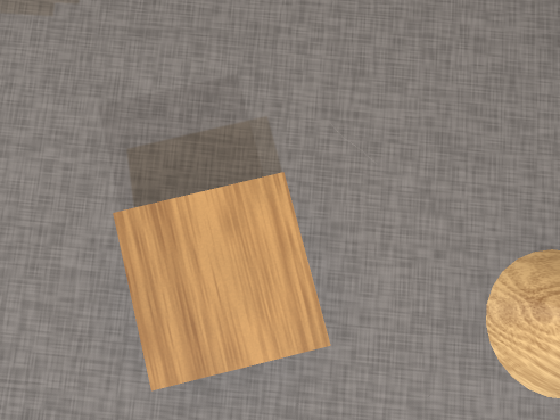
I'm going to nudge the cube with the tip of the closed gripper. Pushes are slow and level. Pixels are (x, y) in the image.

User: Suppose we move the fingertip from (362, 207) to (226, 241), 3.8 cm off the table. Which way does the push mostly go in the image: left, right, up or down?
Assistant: left

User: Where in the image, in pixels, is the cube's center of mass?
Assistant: (220, 283)

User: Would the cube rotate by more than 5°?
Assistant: Yes
